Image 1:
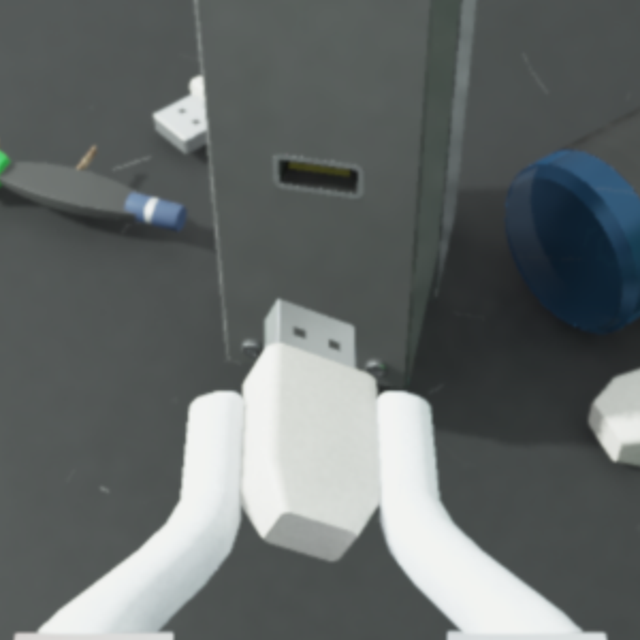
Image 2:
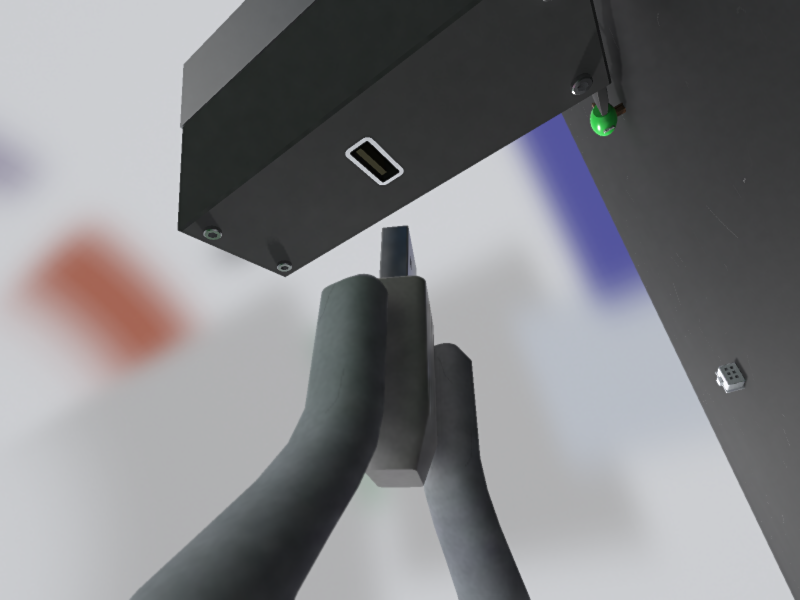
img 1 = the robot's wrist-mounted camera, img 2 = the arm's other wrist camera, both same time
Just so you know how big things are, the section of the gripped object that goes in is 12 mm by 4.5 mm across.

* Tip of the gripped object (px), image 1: (310, 322)
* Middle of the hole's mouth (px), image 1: (318, 176)
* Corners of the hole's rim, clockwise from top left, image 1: (278, 158), (358, 169), (357, 194), (279, 183)
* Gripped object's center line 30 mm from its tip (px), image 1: (310, 481)
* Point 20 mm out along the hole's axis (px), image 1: (288, 266)
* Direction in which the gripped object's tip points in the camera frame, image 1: [0.00, -0.68, 0.73]
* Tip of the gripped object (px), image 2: (400, 249)
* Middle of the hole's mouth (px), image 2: (375, 162)
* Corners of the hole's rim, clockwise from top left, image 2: (348, 153), (367, 139), (400, 171), (382, 182)
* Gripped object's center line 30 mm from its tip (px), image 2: (397, 412)
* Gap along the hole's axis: 27.1 mm
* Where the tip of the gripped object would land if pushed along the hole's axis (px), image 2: (374, 141)
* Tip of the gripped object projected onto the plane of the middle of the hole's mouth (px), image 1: (348, 197)

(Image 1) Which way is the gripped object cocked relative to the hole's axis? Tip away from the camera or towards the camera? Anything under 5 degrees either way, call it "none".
Away

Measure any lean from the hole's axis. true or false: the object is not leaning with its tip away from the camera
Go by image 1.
false

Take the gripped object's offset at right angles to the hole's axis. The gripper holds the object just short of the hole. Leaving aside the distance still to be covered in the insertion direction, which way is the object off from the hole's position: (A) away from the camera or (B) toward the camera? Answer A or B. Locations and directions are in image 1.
A

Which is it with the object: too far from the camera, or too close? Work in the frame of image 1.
Too far from the camera, 2.2 mm.

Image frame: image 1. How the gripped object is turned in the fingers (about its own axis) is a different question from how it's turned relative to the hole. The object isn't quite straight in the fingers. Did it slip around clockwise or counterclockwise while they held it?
It slipped around clockwise, 26 degrees.

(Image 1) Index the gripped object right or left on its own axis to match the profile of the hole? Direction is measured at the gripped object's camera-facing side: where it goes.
Left

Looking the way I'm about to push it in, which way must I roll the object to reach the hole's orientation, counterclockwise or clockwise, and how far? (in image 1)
Counterclockwise, 26°.

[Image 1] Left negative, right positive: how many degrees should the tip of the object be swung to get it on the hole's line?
11°

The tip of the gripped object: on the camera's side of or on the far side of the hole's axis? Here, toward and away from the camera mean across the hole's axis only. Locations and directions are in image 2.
Camera's side
